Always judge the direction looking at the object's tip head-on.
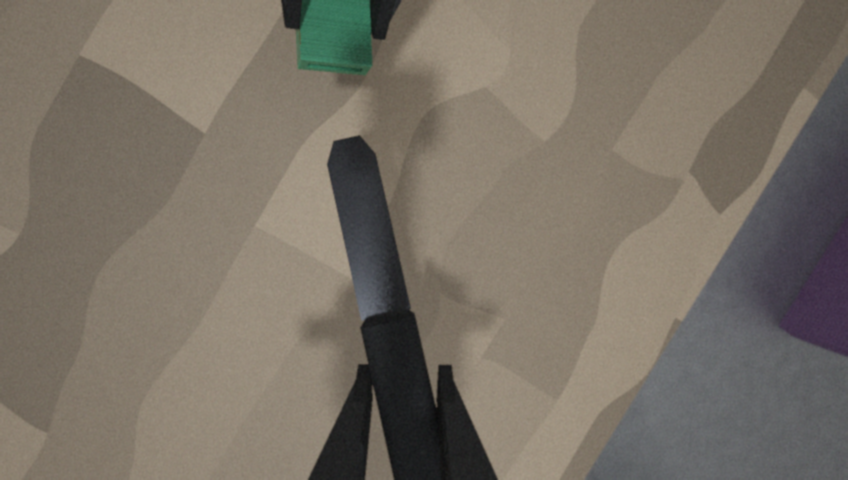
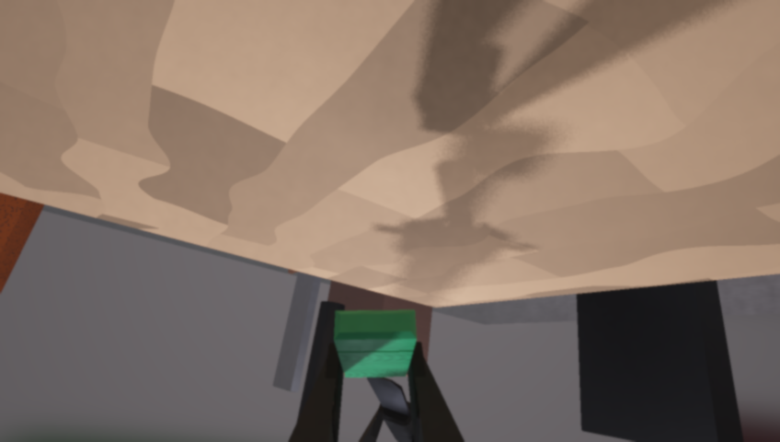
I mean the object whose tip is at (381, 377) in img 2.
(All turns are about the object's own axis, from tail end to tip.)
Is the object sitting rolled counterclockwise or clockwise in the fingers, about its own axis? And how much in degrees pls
0°
